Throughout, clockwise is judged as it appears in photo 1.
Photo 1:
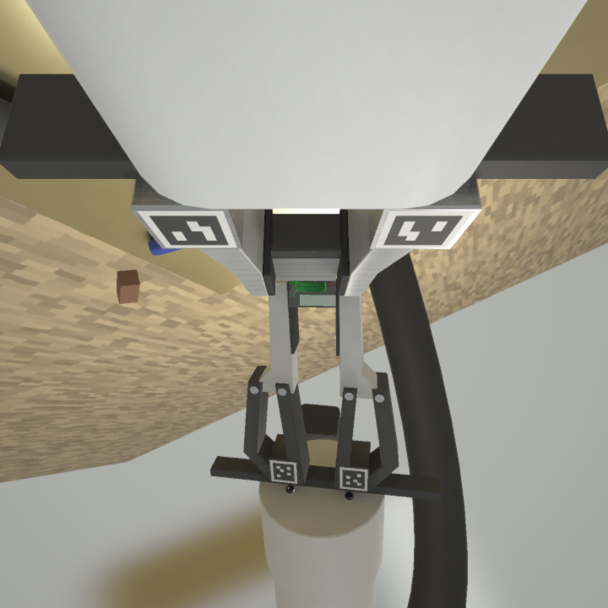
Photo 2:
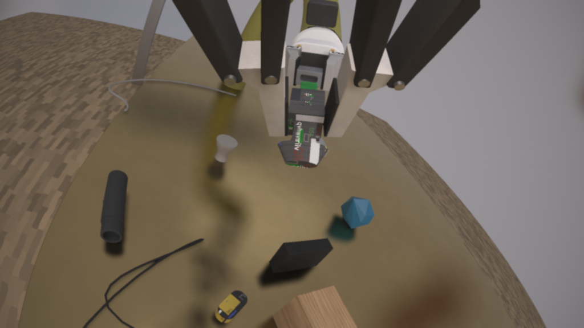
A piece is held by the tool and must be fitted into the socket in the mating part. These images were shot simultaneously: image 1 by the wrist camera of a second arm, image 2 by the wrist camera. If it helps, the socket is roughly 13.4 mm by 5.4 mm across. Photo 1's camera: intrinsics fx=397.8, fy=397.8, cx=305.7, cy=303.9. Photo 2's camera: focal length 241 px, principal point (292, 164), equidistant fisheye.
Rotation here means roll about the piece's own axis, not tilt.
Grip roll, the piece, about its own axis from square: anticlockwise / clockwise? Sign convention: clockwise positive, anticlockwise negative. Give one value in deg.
0
